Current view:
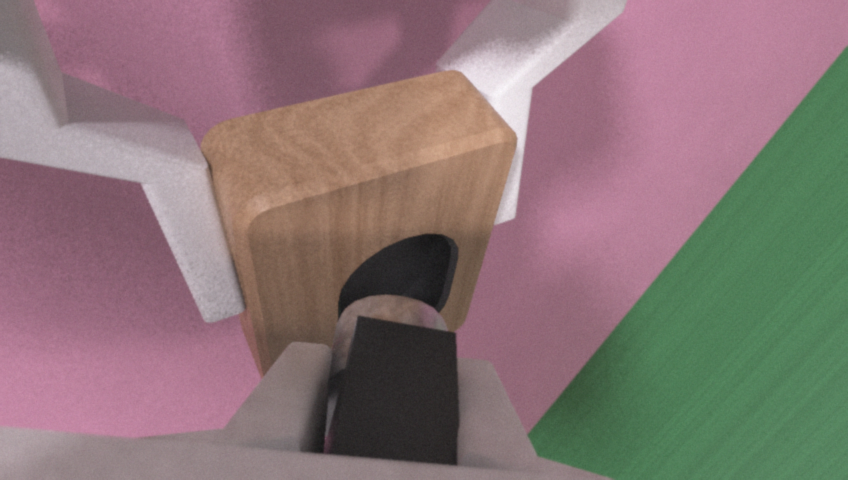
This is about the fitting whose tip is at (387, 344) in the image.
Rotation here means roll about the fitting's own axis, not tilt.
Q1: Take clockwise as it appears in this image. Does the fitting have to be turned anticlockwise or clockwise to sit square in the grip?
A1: Anticlockwise
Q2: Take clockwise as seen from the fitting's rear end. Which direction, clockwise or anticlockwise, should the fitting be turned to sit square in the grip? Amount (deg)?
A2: 8 deg anticlockwise
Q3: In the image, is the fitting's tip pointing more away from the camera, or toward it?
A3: Away
